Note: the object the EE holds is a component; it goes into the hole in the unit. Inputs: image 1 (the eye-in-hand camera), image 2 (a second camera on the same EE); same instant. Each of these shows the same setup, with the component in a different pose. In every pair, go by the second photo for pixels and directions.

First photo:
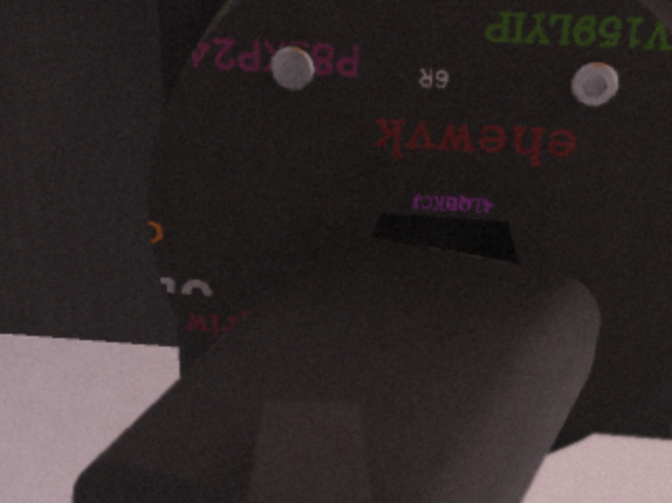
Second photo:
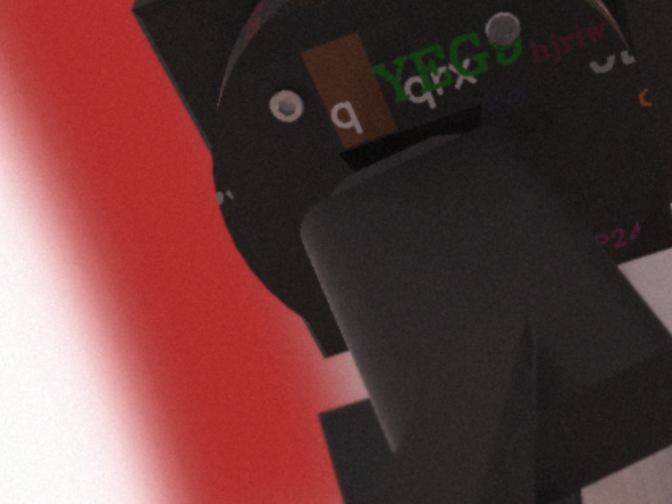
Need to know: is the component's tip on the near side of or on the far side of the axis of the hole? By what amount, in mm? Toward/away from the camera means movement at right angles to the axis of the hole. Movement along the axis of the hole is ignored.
0 mm

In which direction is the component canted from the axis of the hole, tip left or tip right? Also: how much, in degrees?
15° left
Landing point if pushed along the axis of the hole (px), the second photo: (397,167)

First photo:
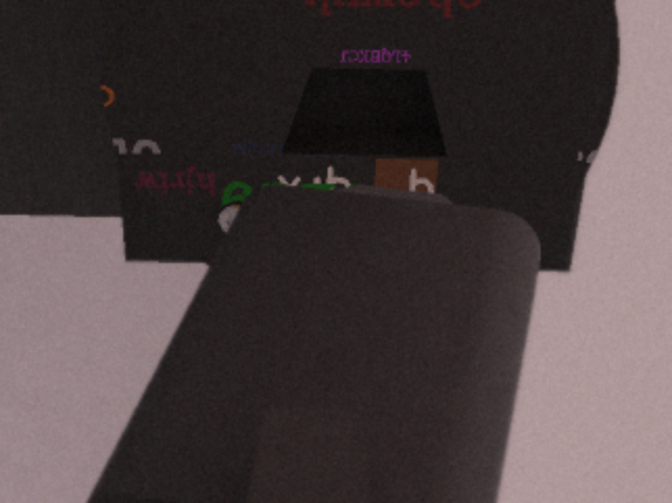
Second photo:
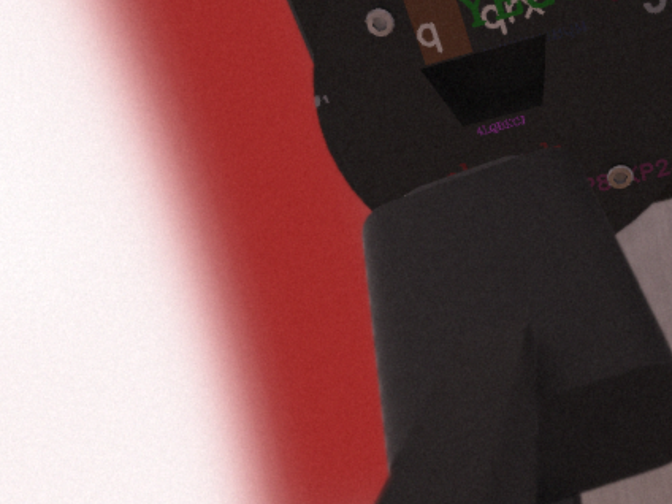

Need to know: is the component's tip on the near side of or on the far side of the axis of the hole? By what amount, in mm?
3 mm to the far side

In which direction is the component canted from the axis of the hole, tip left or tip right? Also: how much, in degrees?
10° left
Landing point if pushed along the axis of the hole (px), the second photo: (479,100)

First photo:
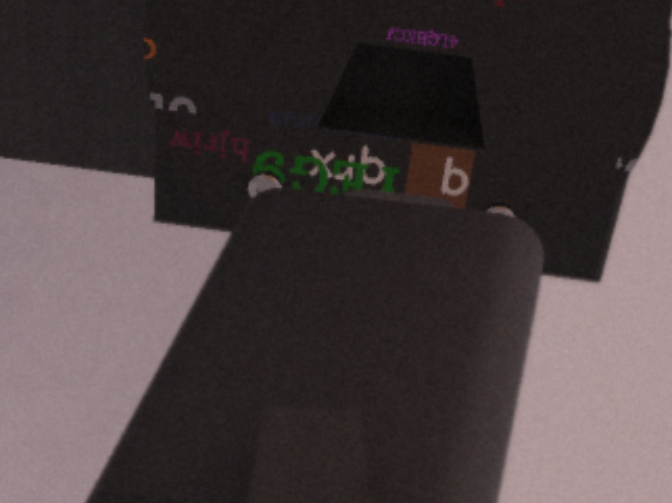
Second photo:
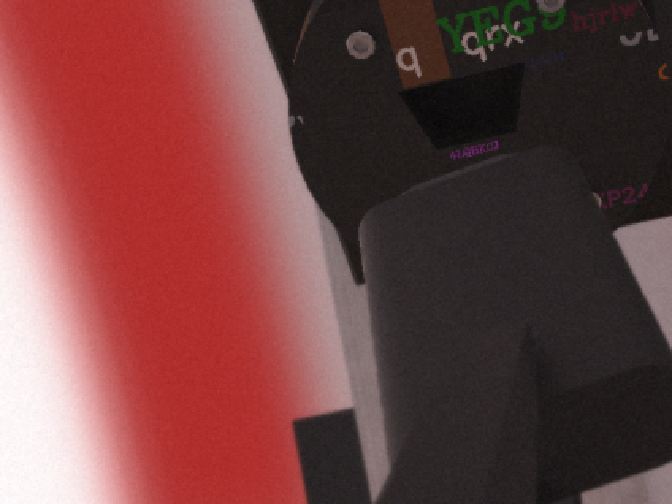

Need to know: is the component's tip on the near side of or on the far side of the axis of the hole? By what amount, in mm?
1 mm to the near side

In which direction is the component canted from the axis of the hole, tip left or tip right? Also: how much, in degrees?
6° left
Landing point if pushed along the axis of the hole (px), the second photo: (458,104)
